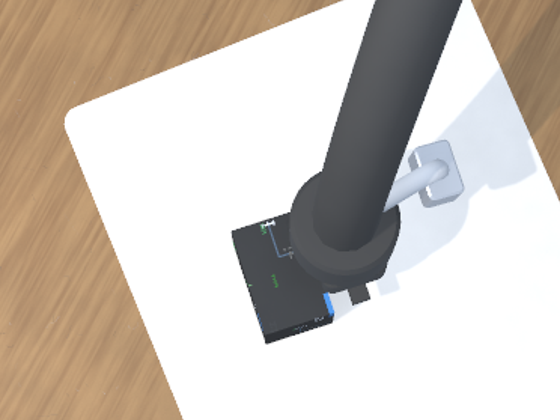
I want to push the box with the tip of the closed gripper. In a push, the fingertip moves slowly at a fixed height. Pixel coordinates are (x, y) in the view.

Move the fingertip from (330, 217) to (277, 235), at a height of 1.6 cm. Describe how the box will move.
It slides, and turns counterclockwise by about 30° (seen from above).
